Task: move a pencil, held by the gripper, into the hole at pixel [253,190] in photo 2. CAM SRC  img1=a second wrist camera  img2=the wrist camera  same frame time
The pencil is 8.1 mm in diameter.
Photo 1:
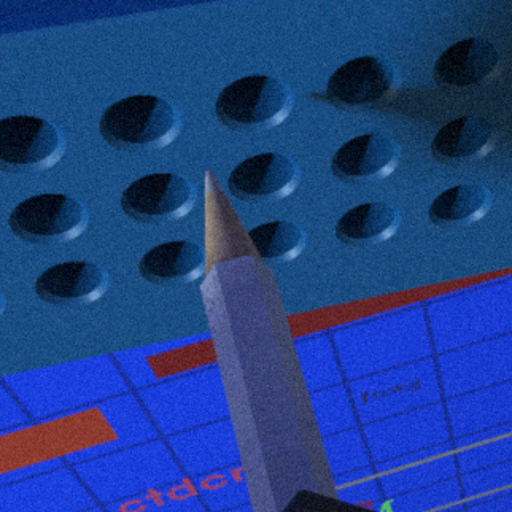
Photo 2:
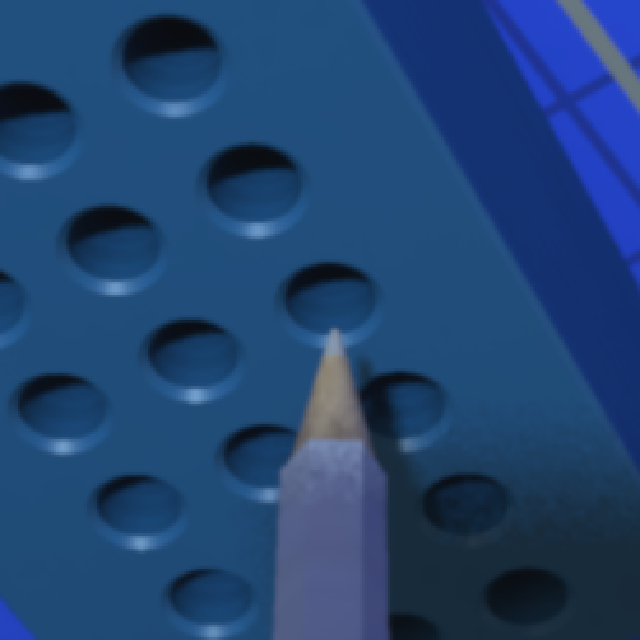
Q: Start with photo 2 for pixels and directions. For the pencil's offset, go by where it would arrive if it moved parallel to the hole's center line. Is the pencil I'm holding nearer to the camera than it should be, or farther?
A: It's farther than it should be.
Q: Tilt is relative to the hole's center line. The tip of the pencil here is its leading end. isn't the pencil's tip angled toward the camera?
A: yes
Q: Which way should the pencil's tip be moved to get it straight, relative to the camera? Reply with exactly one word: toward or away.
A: away
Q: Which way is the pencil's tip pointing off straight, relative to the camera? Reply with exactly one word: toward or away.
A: toward
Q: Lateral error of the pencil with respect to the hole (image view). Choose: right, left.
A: Right
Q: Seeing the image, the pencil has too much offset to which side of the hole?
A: The right
